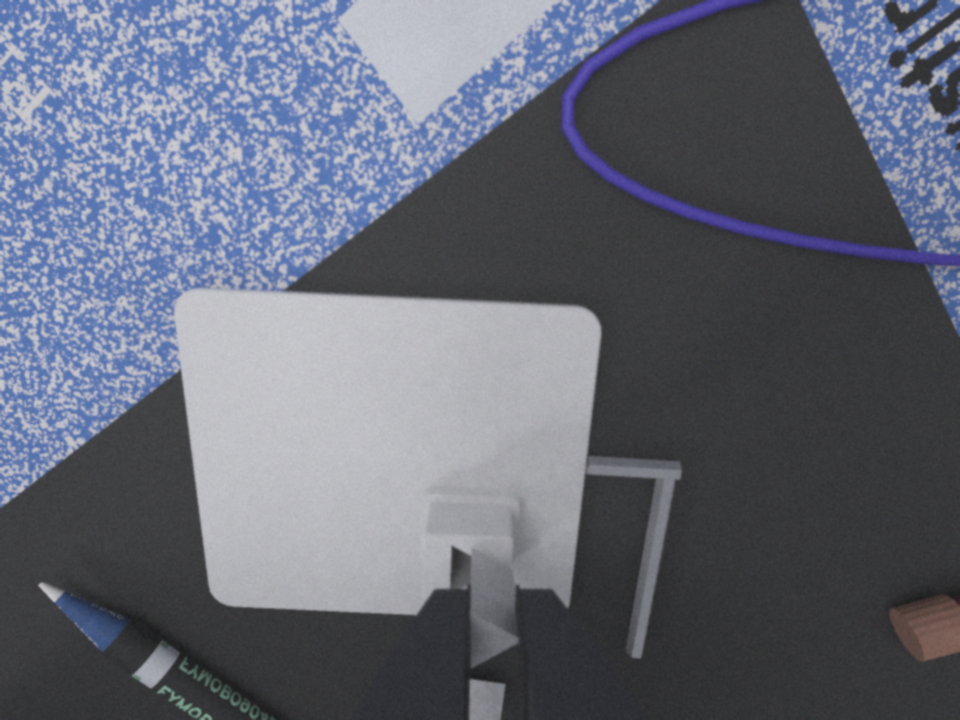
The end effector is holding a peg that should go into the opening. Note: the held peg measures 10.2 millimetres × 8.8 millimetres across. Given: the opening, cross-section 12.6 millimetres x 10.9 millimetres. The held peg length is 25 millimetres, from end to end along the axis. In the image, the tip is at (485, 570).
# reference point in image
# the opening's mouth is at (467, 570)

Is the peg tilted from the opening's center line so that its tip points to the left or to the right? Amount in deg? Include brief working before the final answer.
Tip at (485, 570)
20 mm back along its center line: (487, 623)
If it were straight, that would be at (484, 643)
The difference has a component of 1.8 px to the right
At about 5.55 px/mm, that's 1.8 / 5.55 = 0.3 mm
Its rear end leans asin(0.3 / 20) = 1° that way, so its tip points to the left
So: 1 degree left
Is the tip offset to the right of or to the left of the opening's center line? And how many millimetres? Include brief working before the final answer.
Tip at (485, 570), opening at (467, 570)
Gap along the axis ≈ 1.1 mm
Pushed straight in, it lands at (485, 566)
Its miss has a component of 18.1 px to the right
Scale that way ≈ 4.62 px/mm
Offset = 18.1 / 4.62 = 3.9 mm
So: 3.9 mm right
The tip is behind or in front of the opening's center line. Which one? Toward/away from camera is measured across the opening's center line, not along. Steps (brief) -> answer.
Tip at (485, 570), opening at (467, 570)
Gap along the axis ≈ 1.1 mm
Pushed straight in, it lands at (485, 566)
Its miss has a component of 4.0 px toward the viewer
Scale that way ≈ 3.85 px/mm
Offset = 4.0 / 3.85 = 1.0 mm
So: In front
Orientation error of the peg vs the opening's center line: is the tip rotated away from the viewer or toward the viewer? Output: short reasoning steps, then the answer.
Tip at (485, 570)
20 mm back along its center line: (487, 623)
If it were straight, that would be at (484, 643)
The difference has a component of 18.2 px toward the viewer
At about 4.43 px/mm, that's 18.2 / 4.43 = 4.1 mm
Its rear end leans asin(4.1 / 20) = 12° that way, so its tip points away from the viewer
So: Away
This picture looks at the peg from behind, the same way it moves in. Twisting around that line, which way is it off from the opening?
Counterclockwise.
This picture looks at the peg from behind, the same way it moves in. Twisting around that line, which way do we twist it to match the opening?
Clockwise.
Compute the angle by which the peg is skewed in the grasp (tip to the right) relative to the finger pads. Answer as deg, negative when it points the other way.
0
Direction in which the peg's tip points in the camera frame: [-0.01, -0.12, 0.99]
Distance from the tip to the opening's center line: 4.1 mm
